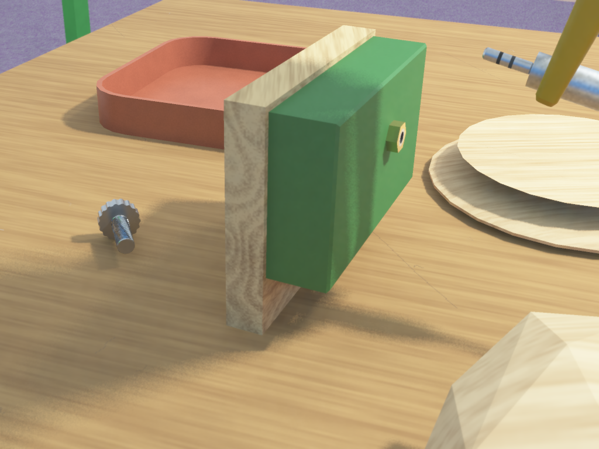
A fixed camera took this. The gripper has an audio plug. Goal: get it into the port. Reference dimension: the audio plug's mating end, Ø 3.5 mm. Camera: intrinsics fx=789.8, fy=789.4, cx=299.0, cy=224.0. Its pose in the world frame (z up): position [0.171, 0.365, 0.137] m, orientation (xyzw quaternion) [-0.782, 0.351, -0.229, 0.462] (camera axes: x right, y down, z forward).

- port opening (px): (401, 137)
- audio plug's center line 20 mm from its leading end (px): (553, 76)
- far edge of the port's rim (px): (403, 137)
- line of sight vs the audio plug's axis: 84 deg
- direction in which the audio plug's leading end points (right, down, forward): [-0.90, -0.37, 0.24]
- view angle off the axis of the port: 77 deg

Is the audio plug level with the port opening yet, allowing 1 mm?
no
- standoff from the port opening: 21.1 mm
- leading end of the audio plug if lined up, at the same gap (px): (470, 149)
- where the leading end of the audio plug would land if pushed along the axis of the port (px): (410, 42)

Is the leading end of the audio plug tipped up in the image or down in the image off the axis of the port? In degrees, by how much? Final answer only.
10 deg up

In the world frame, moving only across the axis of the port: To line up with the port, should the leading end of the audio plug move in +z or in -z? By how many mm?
29.5 mm -z

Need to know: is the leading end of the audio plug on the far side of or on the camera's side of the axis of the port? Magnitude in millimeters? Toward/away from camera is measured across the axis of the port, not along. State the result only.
10.0 mm to the camera's side

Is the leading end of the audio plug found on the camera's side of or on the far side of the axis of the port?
camera's side

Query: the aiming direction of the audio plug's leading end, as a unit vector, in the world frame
[-0.29, 0.94, 0.19]

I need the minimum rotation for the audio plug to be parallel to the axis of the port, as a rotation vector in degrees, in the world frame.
[-10, -3, 1]
